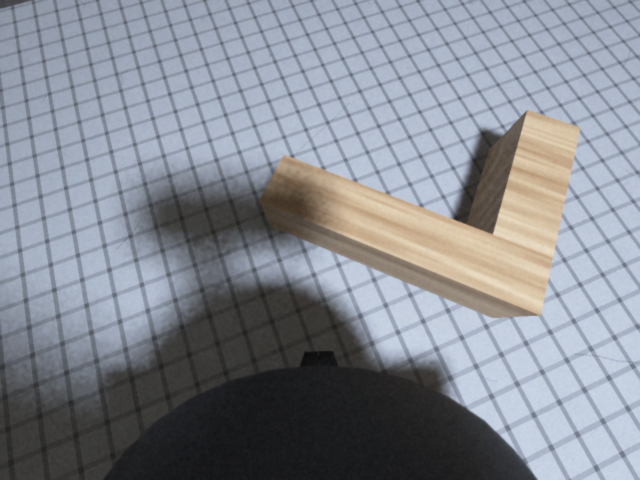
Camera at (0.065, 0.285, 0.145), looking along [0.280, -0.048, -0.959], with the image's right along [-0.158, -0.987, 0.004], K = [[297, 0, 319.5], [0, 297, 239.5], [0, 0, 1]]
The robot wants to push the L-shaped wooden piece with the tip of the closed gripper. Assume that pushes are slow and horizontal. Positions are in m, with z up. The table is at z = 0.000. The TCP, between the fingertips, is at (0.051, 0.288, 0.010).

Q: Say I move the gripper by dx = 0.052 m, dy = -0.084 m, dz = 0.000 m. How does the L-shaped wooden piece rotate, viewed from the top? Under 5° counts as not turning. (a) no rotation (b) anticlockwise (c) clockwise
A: b

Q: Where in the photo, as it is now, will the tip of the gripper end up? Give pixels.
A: (474, 219)
